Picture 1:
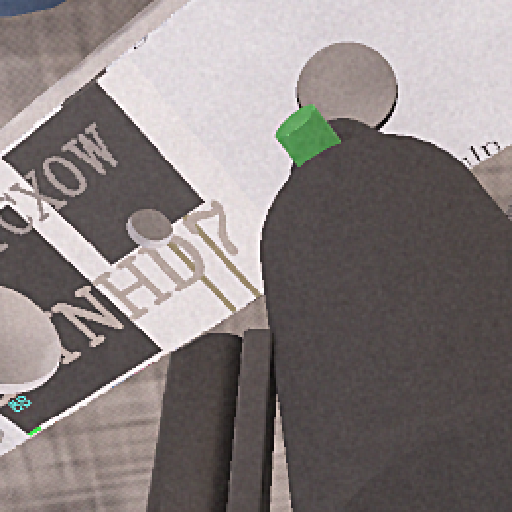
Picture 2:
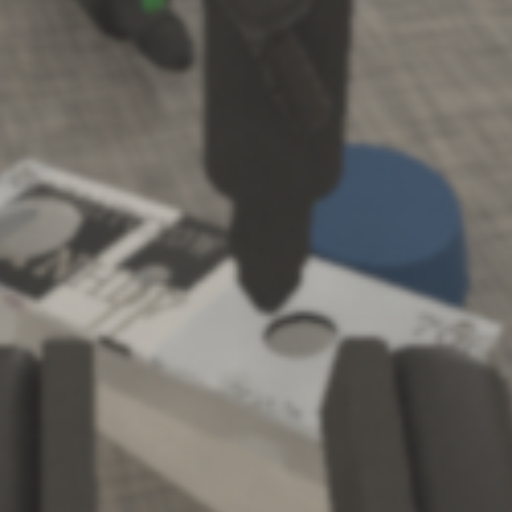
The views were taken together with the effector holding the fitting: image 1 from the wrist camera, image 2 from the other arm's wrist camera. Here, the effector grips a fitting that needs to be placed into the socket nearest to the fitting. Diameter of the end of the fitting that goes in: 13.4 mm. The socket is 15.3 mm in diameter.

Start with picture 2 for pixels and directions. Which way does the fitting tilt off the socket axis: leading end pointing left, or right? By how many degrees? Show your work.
Leading end at [268, 304]
30 mm back along its center line: [272, 185]
If it were straight, that would be at [252, 176]
The difference has a component of 18.7 px right
At about 5.36 px/mm, that's 18.7 / 5.36 = 3.5 mm
Its rear end leans asin(3.5 / 30) = 7° that way, so its leading end points left
Answer: Left, 7°
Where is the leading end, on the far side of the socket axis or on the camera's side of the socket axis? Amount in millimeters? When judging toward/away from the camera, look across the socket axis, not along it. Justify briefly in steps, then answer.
Picture 2: leading end at [268, 304], socket at [300, 334]
Picture 1: leading end at [334, 148], socket at [347, 93]
Let g be the gap along the axis, d the offset away from picture 2's camera, and s the offset to the right in picture 2
s ≈ -5.8 mm
In picture 2 it looks 6.5 mm out along the axis: 0.79 g + 0.61 d + 0.01 s = 6.5
In picture 1 it looks -2.2 mm across the axis (right is positive): -0.96 d + 0.29 s = -2.2
Solving: g = 7.9 mm, d = 0.5 mm
Answer: Far side, 0.5 mm
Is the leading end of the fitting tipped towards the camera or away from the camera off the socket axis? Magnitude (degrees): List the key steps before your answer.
If it were straight, the fitting would be seen about 54° from end-on
It's seen about 47° from end-on
Its rear end leans 54 - 47 = 7° towards the camera, so its leading end points away from the camera
Answer: Away, 7°
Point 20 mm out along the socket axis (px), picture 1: [349, 147]
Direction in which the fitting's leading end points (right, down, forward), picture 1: [-0.15, -0.50, 0.85]
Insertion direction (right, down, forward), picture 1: [-0.01, -0.58, 0.82]
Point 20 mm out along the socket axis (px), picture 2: [292, 252]
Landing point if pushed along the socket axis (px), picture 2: [271, 335]
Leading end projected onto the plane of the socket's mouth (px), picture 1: [334, 128]
